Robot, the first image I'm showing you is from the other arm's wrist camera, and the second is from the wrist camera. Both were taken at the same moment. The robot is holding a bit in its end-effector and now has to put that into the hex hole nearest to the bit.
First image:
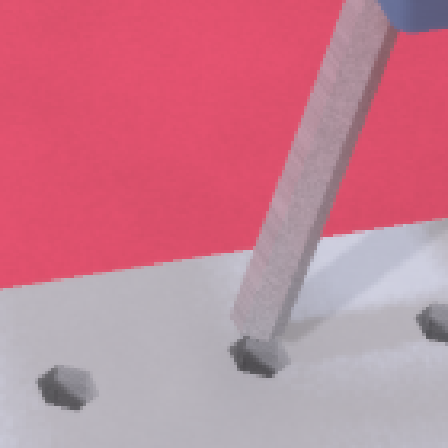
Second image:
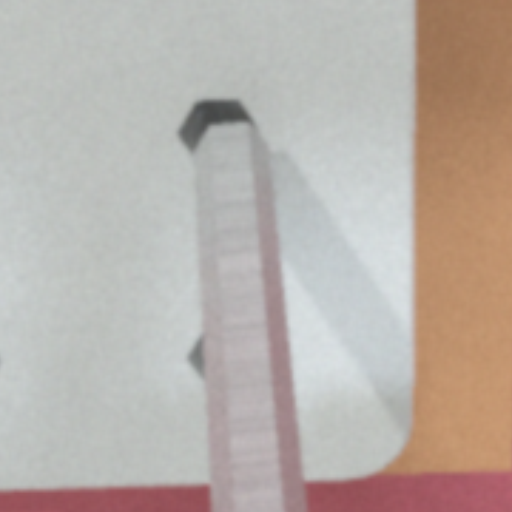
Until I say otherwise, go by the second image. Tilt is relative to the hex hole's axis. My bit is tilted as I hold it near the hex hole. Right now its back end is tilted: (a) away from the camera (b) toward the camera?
a
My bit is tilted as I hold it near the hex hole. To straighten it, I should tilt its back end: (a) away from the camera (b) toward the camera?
b
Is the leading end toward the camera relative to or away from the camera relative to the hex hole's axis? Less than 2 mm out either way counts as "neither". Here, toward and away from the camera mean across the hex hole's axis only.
neither
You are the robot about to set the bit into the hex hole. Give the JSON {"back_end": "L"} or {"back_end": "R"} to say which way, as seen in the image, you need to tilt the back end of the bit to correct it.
{"back_end": "L"}
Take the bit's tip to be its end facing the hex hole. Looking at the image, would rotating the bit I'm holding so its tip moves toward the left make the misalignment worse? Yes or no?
Yes
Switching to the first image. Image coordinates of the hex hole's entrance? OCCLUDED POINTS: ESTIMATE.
x=259, y=355
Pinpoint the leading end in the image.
x=255, y=327
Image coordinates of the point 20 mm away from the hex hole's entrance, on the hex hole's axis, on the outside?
x=290, y=196
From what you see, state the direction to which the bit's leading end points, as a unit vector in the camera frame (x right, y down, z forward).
[-0.19, 0.79, 0.58]
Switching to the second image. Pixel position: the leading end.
x=230, y=146
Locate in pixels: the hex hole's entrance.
x=218, y=132
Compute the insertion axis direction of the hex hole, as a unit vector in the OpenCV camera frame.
[-0.06, -0.34, 0.94]
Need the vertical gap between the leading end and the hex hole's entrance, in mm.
2.8 mm
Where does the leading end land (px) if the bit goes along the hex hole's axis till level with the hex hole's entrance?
x=233, y=127
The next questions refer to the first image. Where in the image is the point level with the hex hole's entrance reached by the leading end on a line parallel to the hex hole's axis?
x=251, y=348
